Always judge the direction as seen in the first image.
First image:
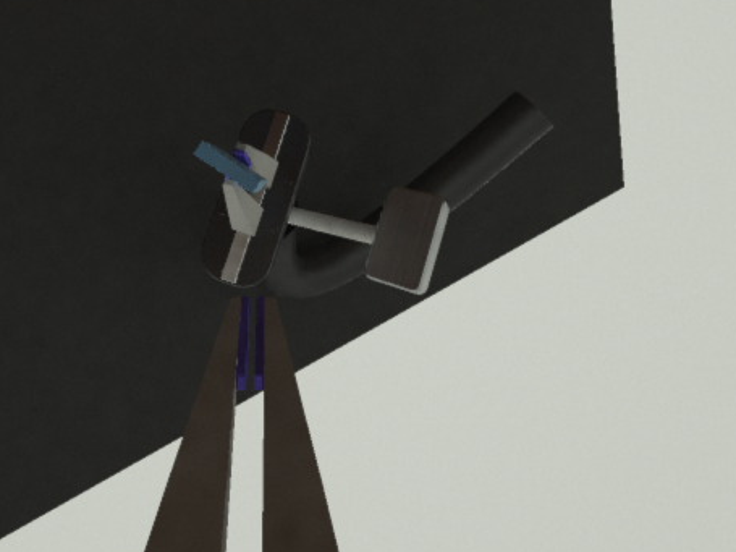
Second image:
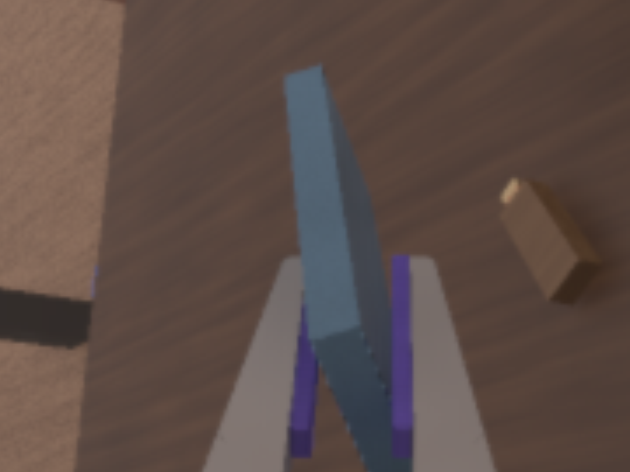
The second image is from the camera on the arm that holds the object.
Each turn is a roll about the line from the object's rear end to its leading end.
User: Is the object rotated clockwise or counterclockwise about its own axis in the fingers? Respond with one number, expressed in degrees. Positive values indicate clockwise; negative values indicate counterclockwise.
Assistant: 16
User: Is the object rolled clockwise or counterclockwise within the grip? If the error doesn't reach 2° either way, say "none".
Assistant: Clockwise
